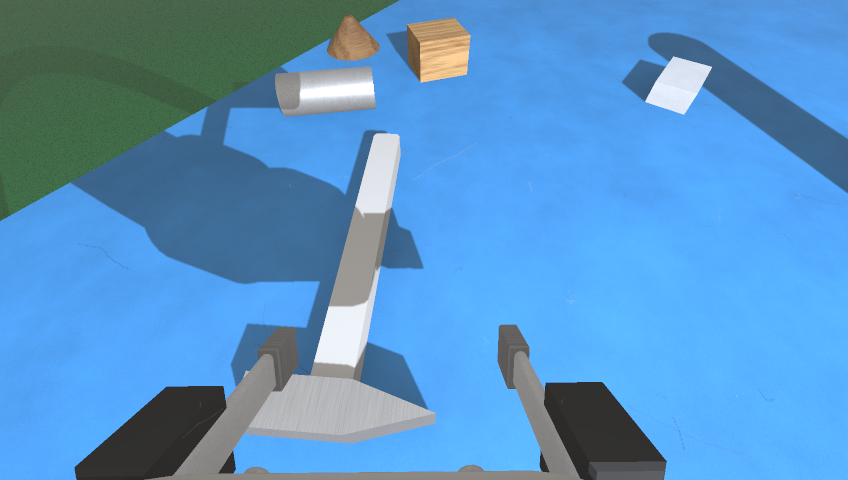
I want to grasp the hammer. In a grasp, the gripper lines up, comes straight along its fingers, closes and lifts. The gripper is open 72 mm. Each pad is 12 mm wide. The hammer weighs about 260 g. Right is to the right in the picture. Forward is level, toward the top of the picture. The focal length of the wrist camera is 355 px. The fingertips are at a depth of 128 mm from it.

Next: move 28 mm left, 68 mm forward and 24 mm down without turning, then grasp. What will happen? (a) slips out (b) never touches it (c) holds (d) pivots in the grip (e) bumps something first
b

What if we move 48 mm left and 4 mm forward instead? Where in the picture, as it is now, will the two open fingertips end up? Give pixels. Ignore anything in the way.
[170, 336] and [366, 334]

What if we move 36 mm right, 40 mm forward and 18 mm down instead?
[404, 276] and [558, 274]
